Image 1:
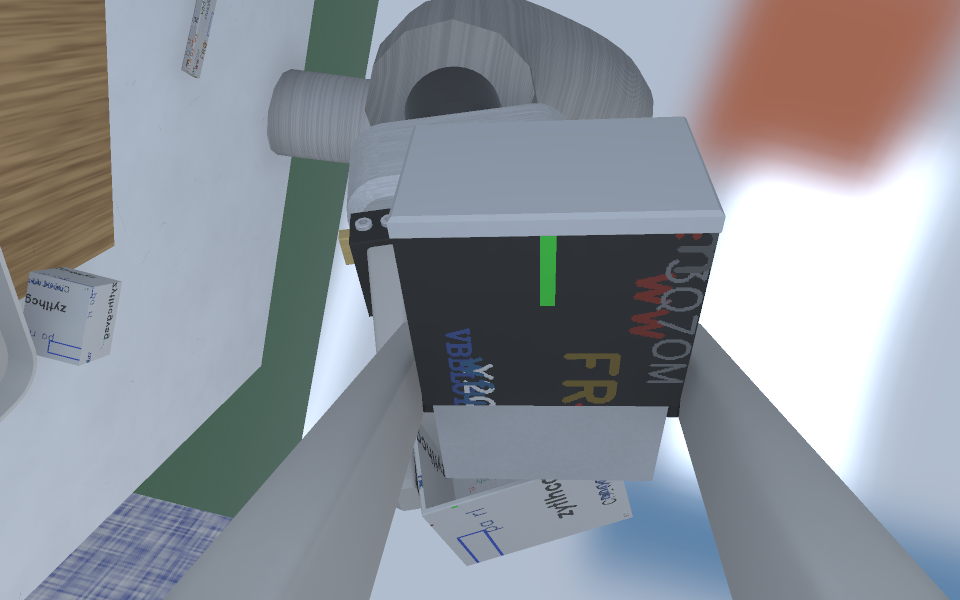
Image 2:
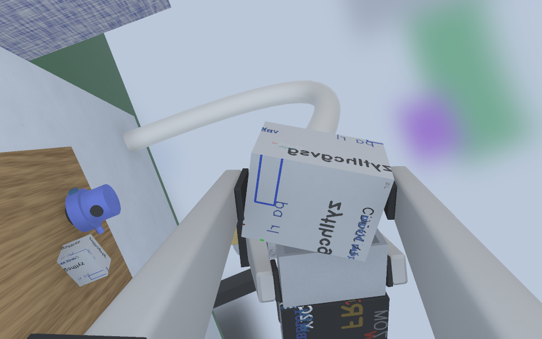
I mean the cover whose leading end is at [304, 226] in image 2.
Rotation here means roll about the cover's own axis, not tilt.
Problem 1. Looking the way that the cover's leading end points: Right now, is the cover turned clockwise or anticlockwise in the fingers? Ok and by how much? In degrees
3° clockwise

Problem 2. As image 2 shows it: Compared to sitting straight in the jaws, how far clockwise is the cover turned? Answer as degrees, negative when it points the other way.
+3

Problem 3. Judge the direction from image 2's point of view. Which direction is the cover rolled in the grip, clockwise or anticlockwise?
clockwise
